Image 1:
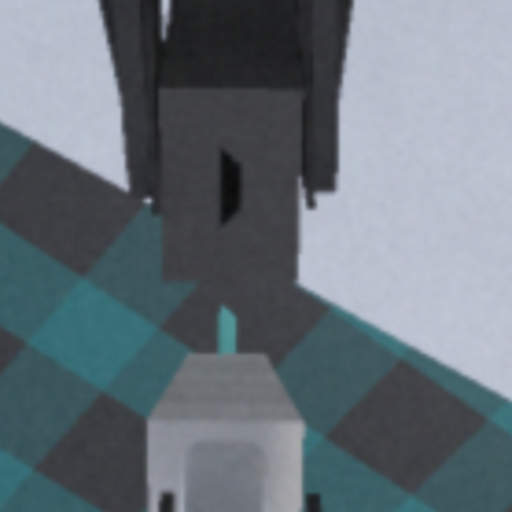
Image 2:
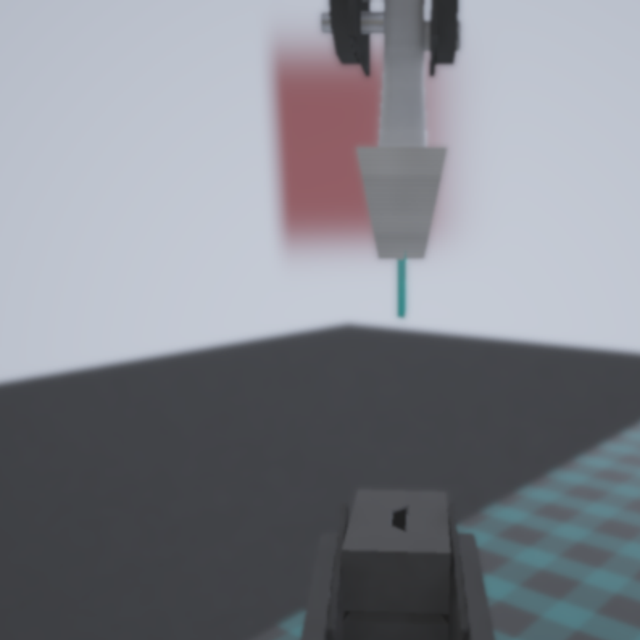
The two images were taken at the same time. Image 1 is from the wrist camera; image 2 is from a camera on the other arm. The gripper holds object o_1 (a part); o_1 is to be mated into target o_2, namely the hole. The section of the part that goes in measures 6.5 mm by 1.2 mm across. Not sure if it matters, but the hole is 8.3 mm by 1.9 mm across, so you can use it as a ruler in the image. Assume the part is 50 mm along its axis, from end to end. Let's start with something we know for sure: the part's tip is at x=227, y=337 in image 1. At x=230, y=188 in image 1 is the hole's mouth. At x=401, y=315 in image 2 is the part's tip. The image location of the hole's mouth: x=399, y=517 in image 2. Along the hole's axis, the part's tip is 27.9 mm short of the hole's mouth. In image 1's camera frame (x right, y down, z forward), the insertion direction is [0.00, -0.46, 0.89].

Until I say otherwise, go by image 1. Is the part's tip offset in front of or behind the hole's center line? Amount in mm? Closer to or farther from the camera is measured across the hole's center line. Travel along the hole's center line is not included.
0.0 mm
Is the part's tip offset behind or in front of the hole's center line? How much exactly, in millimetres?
0.0 mm
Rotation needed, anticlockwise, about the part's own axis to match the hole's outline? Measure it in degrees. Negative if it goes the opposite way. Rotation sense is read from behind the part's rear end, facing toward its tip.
0
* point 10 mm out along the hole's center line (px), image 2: x=399, y=448
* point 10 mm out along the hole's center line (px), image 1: x=229, y=235
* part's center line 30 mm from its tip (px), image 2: x=404, y=66
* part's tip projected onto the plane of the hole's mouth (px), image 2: x=399, y=517
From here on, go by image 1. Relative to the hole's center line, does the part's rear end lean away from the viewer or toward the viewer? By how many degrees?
0°
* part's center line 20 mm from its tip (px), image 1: x=225, y=485
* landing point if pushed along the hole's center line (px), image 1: x=230, y=188
